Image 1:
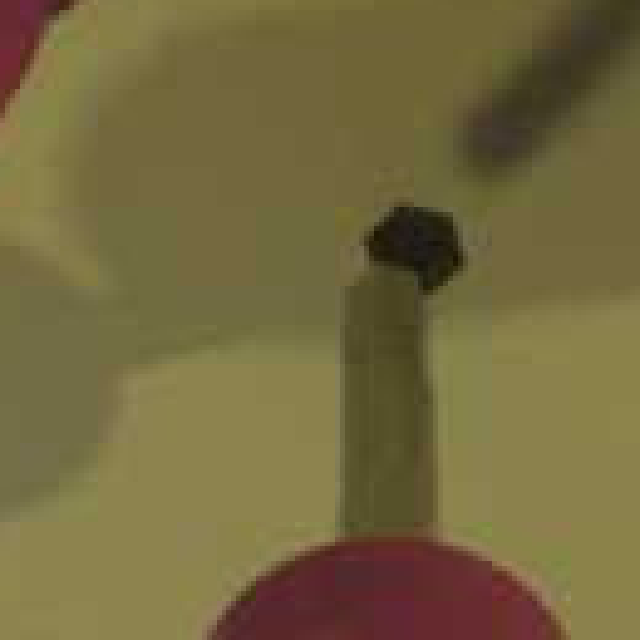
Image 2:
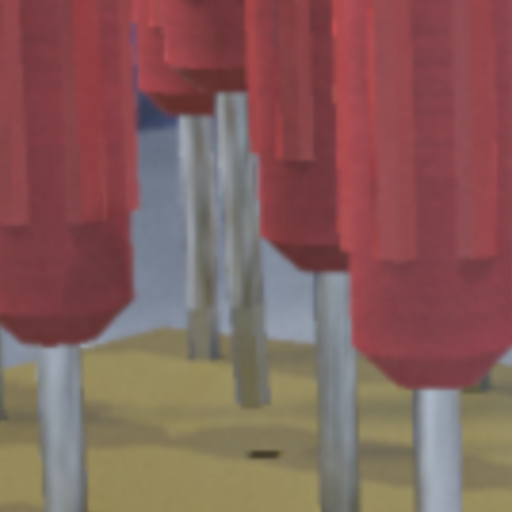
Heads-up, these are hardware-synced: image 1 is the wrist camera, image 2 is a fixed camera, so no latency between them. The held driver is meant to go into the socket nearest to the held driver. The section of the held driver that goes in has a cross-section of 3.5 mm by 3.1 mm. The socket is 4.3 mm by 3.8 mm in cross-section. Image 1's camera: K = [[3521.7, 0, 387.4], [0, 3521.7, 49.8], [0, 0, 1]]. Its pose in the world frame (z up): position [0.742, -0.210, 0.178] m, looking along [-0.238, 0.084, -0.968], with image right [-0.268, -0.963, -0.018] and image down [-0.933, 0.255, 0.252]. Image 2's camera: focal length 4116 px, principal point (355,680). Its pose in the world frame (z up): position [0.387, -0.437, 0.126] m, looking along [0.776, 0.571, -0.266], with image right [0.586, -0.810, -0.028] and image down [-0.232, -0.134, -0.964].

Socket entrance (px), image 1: (414,250)
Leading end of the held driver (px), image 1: (387,300)
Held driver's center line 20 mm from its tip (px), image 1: (387,518)
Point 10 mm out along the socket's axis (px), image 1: (411,331)
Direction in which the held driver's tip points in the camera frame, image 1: [0.00, -0.31, 0.95]
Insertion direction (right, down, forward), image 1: [0.02, -0.25, 0.97]
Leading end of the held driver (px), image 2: (253,403)
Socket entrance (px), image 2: (265,454)
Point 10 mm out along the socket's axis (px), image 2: (261,353)
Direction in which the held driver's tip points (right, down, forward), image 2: [0.06, 0.95, 0.31]
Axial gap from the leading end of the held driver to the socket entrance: 5 mm
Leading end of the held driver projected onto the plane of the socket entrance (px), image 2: (255,453)
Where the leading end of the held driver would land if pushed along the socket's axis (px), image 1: (389,261)
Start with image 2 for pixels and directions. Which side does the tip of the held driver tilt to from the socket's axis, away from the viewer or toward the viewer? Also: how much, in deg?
Away, 3°
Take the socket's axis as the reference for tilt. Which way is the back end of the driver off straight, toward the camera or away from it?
Toward the camera, by 3°.
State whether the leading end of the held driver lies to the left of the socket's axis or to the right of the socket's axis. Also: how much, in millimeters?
Left, 1 mm
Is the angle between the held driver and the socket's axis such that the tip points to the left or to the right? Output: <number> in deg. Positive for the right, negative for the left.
2
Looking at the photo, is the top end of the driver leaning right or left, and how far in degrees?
Left, 2°
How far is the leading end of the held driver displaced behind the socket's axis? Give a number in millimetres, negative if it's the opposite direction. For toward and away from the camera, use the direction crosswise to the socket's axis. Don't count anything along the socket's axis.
1
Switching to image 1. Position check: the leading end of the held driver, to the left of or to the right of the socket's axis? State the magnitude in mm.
Left, 1 mm
